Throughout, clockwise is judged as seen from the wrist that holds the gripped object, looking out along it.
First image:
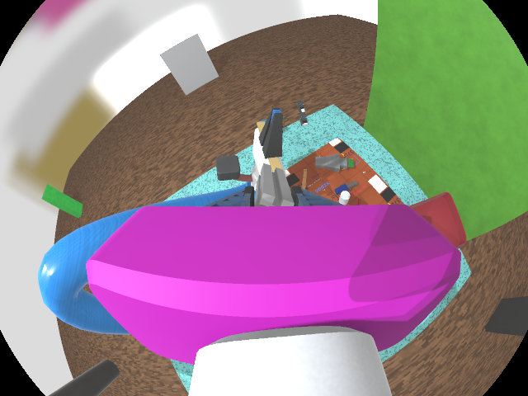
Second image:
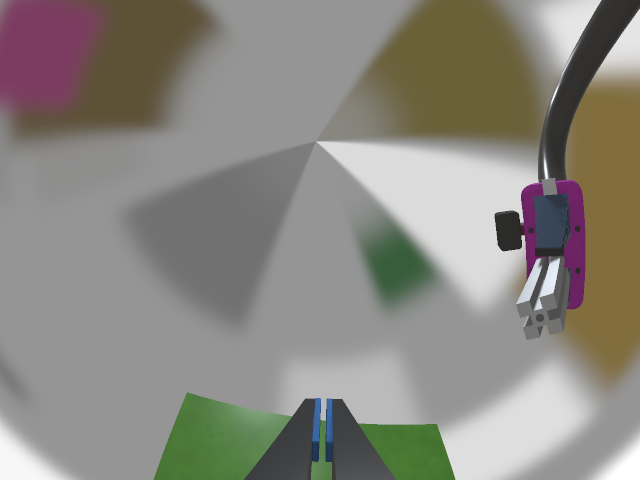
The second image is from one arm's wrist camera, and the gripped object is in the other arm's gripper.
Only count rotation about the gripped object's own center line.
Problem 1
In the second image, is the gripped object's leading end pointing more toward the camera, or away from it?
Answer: Toward
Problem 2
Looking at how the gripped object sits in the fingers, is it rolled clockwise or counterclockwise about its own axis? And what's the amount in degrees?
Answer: Clockwise, 20 degrees
